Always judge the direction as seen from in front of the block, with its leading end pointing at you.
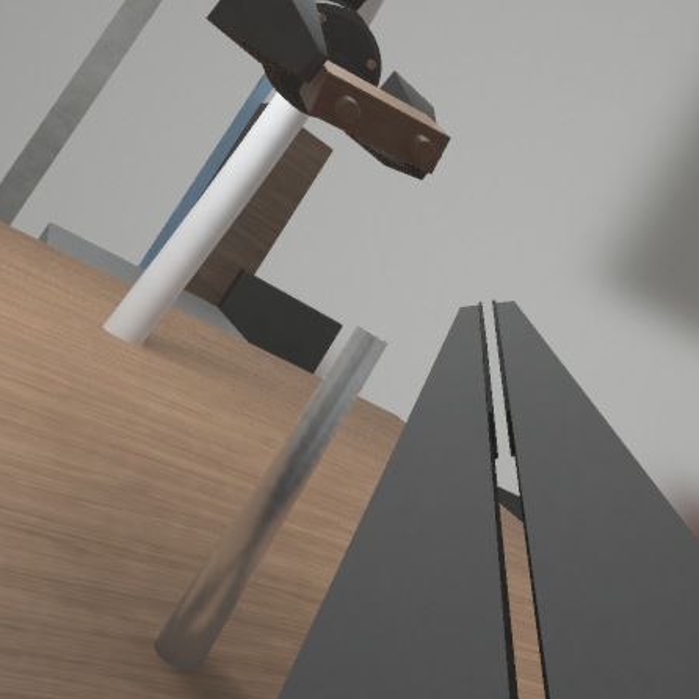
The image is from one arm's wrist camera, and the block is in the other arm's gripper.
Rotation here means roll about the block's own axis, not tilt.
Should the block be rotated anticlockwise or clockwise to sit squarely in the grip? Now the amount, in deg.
14° clockwise
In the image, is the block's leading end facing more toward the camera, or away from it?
Toward
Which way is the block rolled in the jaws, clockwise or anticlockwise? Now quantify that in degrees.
14° anticlockwise
